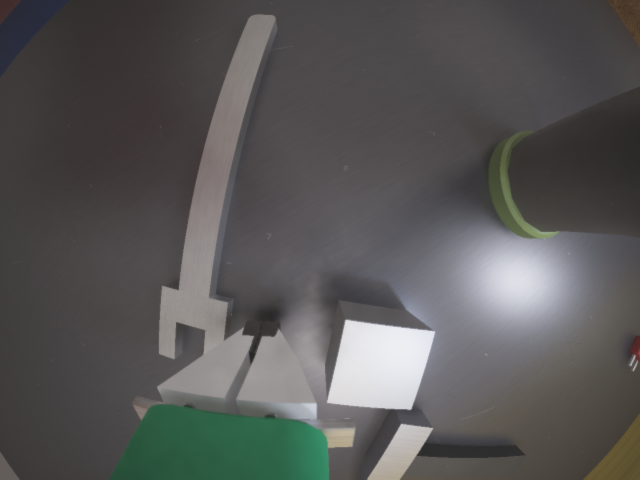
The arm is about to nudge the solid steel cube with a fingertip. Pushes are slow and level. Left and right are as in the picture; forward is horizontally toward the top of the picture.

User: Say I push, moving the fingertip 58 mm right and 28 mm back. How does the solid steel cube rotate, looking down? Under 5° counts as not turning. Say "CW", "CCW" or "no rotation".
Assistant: CCW
